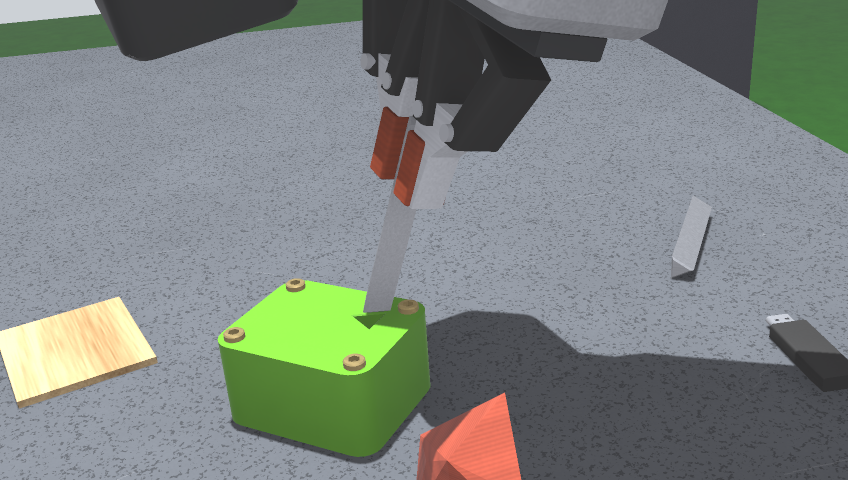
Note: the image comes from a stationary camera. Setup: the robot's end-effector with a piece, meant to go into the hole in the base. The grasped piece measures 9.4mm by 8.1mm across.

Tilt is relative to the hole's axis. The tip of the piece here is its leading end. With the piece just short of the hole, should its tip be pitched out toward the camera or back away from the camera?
Out toward the camera
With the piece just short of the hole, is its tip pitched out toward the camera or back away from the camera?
Back away from the camera
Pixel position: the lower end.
(372,308)
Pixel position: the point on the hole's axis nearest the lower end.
(368,312)
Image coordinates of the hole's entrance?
(369,318)
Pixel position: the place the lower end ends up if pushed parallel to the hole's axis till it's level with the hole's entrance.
(373,314)
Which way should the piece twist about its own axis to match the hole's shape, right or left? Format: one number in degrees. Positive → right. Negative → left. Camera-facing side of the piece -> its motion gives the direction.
36
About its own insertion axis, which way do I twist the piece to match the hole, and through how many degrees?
Counterclockwise, through 36 degrees.
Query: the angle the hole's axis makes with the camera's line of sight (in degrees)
60
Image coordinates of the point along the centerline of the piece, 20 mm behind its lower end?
(386,251)
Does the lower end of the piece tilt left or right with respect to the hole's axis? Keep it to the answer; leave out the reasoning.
left
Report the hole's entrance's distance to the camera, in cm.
27.8 cm
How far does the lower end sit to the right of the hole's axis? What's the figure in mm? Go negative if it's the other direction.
1.4
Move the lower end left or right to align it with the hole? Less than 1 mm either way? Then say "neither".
left
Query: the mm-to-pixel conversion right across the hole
3.3
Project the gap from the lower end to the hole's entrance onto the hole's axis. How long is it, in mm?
2.2 mm
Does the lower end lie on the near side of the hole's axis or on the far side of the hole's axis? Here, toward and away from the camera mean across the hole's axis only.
far side
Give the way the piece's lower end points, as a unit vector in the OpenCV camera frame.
[-0.23, 0.86, 0.45]
